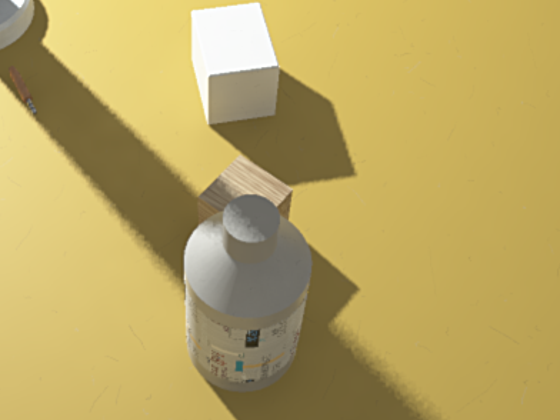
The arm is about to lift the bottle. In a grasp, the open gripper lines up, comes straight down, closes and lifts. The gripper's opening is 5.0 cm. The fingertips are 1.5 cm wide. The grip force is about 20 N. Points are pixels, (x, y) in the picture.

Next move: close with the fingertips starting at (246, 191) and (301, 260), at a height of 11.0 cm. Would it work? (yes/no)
no
